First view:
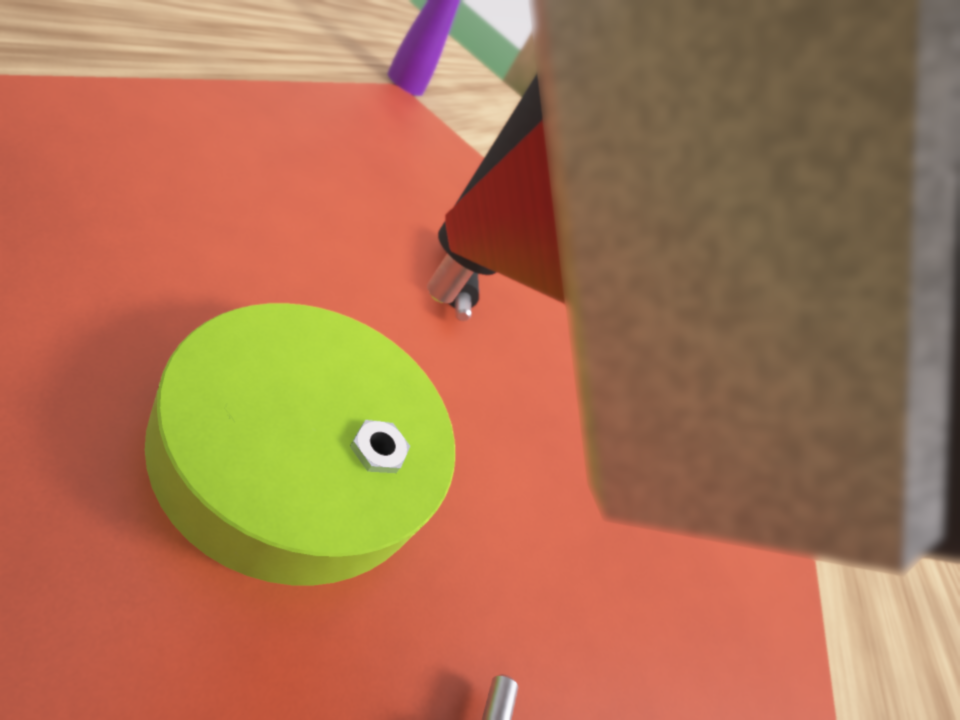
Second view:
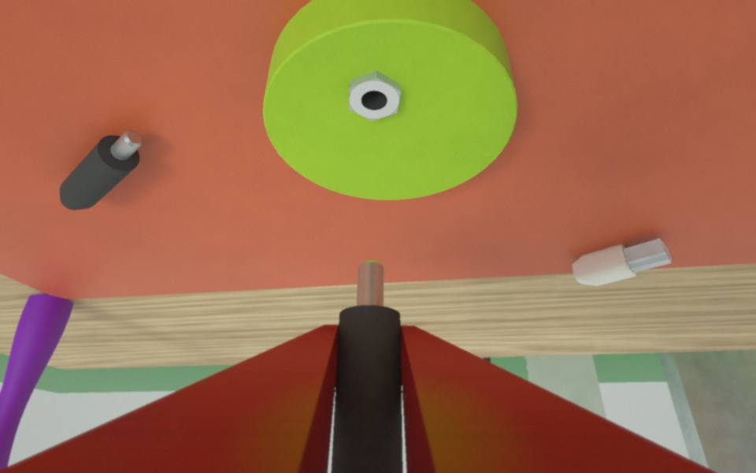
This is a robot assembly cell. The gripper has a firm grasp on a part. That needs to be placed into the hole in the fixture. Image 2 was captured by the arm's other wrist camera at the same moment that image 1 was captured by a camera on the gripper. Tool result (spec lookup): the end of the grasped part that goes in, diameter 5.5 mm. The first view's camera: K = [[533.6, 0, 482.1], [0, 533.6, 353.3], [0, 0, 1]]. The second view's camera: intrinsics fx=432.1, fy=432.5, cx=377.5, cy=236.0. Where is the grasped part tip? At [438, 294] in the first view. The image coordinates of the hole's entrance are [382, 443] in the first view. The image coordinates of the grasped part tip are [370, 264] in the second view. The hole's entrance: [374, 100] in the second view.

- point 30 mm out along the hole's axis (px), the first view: [450, 357]
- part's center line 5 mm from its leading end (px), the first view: [451, 275]
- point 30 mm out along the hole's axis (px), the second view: [372, 210]
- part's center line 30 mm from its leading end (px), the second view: [368, 419]
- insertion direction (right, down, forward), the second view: [0.01, -0.88, 0.47]
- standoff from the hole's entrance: 37 mm
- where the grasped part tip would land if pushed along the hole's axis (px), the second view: [373, 127]
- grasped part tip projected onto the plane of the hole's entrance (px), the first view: [357, 412]
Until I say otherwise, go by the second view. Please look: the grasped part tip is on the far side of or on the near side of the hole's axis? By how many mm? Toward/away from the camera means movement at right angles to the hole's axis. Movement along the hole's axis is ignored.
far side, 9 mm
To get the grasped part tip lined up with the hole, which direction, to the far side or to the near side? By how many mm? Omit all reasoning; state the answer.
near side, 9 mm
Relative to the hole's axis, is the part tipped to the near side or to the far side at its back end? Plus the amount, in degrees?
0°
